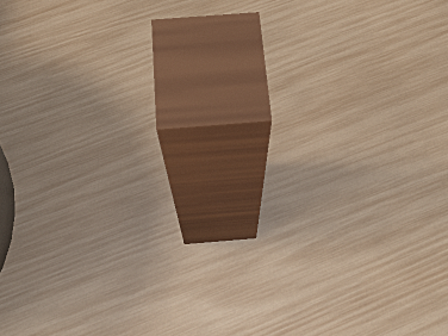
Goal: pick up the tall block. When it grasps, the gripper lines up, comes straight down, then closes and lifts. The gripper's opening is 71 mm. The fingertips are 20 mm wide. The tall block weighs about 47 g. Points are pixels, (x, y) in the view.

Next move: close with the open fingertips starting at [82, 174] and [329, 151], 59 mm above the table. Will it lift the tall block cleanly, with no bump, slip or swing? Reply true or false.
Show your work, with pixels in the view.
Way in: clear.
The fingers overlap it by 45 mm from their tips.
Width at the pads: 25 mm
Once gripped, the pads press on it head-on.
Weight: about 47 g
Center of mass: [214, 150], 8 mm horizontally from the middle of where it's gripped
The pads can hold that.
Answer: true
